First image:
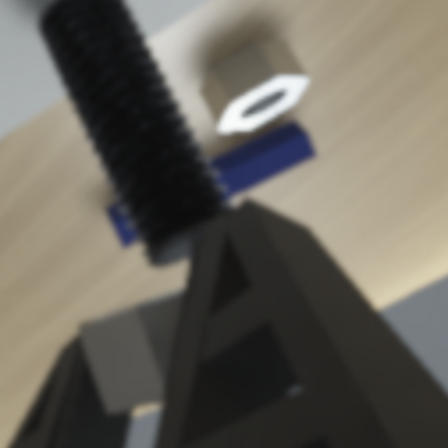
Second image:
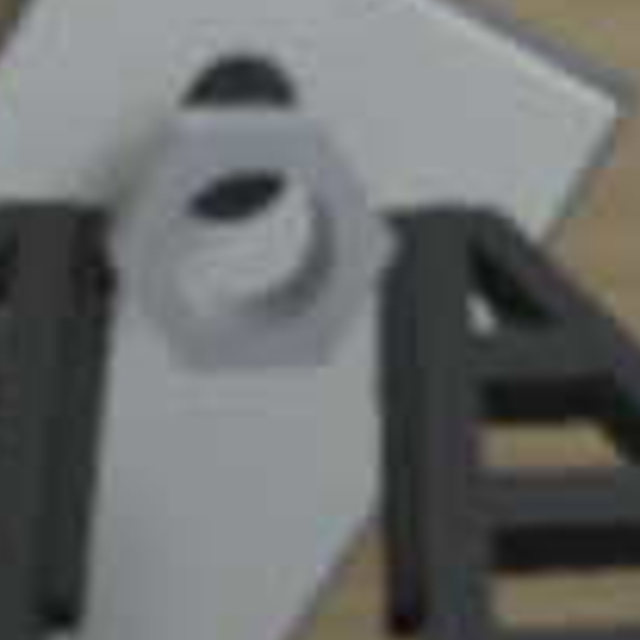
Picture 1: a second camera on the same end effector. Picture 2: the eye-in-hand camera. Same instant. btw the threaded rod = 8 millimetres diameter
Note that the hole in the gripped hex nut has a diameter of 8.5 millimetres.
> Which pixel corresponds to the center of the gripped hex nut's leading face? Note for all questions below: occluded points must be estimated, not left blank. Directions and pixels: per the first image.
[175, 291]
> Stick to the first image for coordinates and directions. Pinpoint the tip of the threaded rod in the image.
[196, 245]
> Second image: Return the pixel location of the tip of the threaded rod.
[224, 158]
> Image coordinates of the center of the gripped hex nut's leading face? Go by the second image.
[236, 223]
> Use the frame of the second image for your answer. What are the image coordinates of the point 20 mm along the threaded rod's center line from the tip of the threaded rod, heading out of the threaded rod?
[196, 234]
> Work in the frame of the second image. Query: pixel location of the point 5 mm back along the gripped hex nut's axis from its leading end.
[249, 243]
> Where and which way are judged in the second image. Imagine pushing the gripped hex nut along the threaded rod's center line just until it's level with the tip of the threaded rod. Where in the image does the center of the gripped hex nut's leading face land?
[238, 213]
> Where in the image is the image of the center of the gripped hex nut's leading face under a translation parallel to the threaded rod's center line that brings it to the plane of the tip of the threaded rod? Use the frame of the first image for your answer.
[158, 259]
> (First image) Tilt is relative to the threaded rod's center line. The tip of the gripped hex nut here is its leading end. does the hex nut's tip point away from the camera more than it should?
no
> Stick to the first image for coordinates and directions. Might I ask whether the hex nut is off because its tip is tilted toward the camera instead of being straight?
Yes
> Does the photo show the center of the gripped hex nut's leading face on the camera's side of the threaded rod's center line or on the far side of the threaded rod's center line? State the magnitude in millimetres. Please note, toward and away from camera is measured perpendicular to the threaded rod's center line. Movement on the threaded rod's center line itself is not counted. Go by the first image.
1.4 mm to the camera's side
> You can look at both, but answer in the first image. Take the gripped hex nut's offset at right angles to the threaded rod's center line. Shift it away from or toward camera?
Away
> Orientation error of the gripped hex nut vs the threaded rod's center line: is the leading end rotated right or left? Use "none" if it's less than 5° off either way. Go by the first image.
right
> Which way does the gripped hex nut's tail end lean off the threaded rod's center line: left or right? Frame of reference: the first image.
left
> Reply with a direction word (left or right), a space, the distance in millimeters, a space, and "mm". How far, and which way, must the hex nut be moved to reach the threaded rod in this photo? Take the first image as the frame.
right 2.9 mm
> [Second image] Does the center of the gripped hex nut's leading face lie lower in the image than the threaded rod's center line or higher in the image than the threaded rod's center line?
lower
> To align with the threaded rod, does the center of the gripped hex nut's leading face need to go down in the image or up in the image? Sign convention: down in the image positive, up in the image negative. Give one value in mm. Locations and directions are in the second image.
-3.2
